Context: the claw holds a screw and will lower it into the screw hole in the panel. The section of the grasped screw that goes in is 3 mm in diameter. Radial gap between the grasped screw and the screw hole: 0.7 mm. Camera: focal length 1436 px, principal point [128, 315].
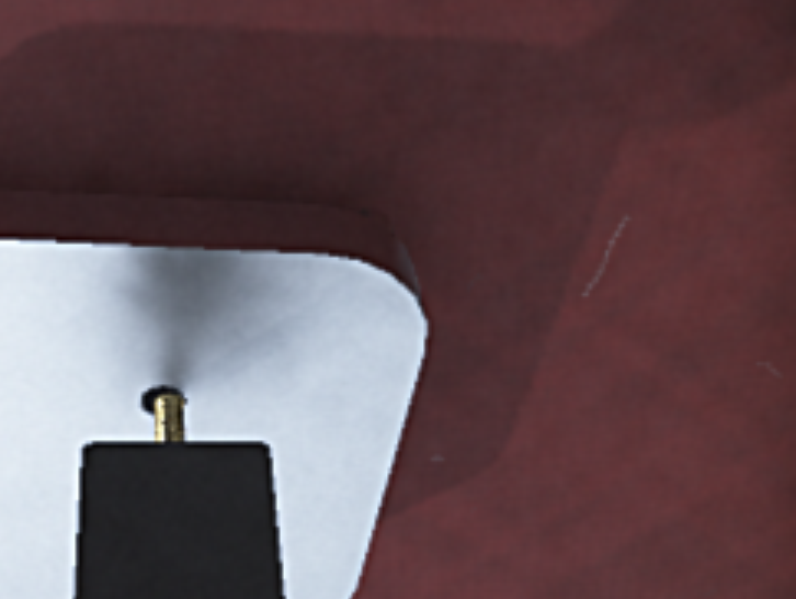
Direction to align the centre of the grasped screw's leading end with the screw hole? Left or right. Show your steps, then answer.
Leading end at [169, 403], screw hole at [163, 401]
Gap along the axis ≈ 0.2 mm
Pushed straight in, it lands at [169, 402]
Its miss has a component of 6.3 px right
Scale that way ≈ 10.15 px/mm
Offset = 6.3 / 10.15 = 0.6 mm
Final answer: Left
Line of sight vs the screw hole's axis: 49°
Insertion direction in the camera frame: [0.01, -0.71, 0.71]
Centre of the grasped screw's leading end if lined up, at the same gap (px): [163, 403]
